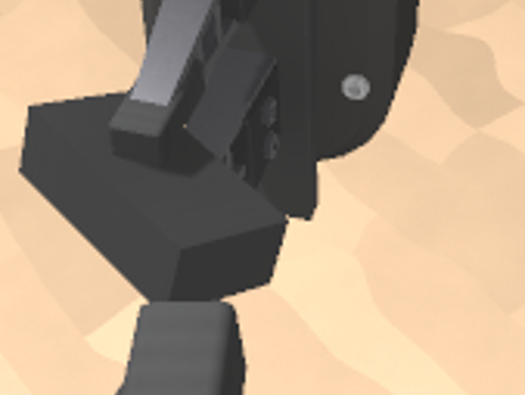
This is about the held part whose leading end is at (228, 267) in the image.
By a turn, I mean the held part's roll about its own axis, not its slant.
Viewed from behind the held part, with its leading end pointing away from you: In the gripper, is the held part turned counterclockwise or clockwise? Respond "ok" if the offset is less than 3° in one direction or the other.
counterclockwise
